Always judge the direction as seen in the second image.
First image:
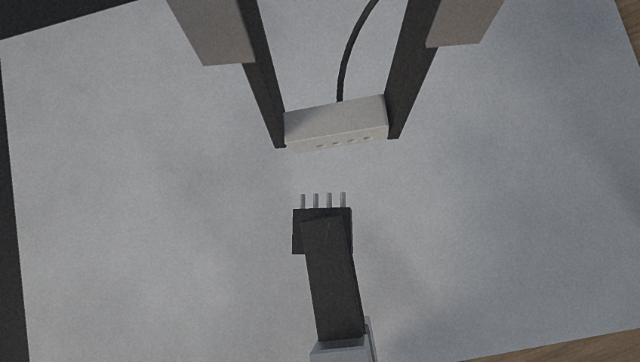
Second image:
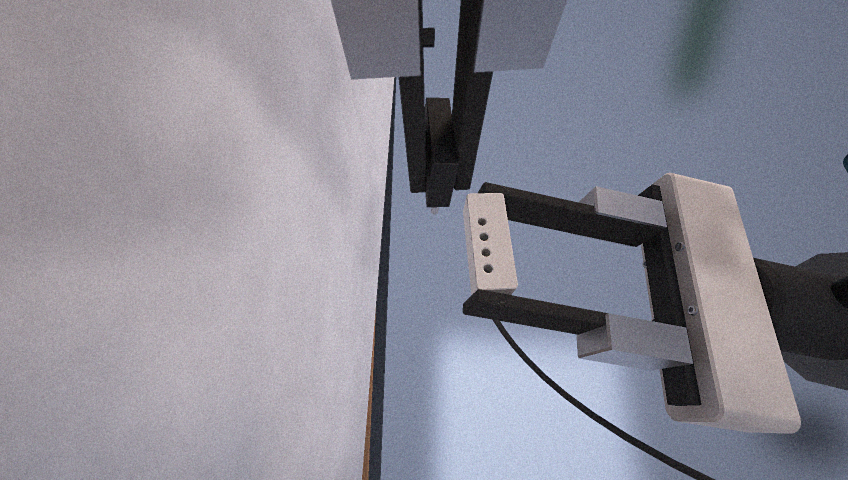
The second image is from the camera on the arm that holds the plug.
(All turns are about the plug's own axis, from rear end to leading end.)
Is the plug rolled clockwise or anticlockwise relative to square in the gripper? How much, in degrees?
0°
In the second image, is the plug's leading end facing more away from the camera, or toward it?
away
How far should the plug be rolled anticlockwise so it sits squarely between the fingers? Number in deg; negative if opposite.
0
